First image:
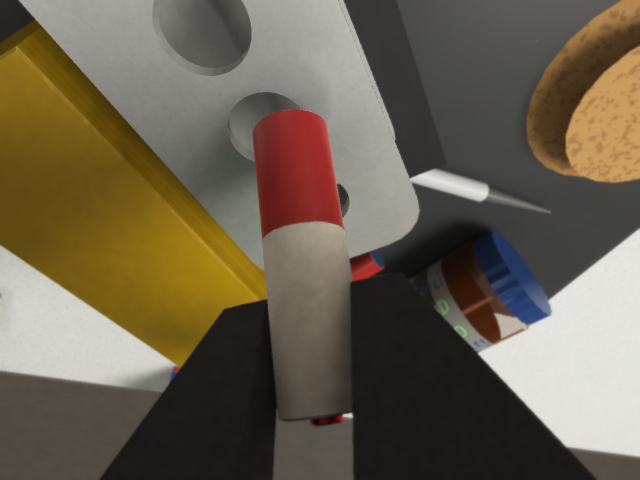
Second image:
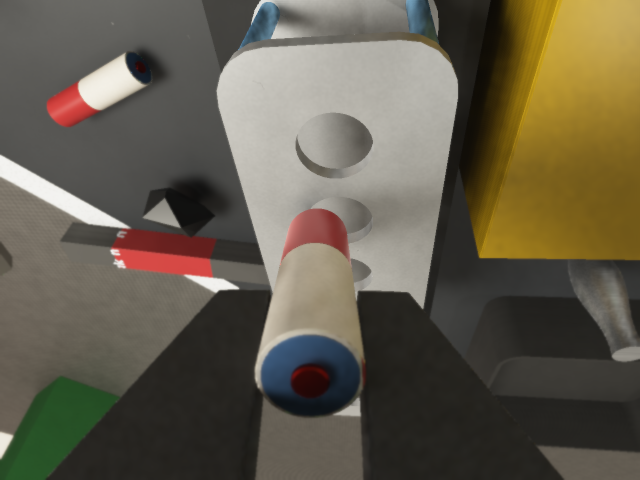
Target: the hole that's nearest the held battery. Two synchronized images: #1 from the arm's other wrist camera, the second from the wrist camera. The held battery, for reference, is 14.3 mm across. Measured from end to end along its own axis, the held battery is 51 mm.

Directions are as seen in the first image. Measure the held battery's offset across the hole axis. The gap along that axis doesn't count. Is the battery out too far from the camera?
No

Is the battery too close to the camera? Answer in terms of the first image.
Yes.

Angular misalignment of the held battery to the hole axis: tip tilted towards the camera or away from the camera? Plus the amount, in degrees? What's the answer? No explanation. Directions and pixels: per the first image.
25° towards

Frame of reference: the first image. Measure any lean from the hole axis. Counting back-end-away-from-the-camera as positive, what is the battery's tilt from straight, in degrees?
25 degrees

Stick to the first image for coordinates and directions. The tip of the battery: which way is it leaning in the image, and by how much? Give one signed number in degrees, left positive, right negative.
8°

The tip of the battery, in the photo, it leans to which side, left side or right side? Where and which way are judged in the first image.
left
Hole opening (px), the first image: (268, 130)
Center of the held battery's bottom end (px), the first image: (290, 132)
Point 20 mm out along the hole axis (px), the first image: (263, 192)
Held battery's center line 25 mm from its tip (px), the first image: (306, 256)
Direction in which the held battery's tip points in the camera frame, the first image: [-0.13, -0.93, 0.34]
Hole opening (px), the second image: (339, 221)
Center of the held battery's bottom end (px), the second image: (317, 236)
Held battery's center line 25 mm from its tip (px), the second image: (314, 285)
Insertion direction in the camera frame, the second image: [0.09, -0.73, 0.67]
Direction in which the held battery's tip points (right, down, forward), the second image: [0.01, -0.37, 0.93]
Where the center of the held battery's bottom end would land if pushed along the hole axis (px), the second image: (319, 222)
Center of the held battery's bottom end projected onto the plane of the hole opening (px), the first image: (290, 119)

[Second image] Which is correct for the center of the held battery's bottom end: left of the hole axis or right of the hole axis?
Left

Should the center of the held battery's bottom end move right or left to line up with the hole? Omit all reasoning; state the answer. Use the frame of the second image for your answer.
Right
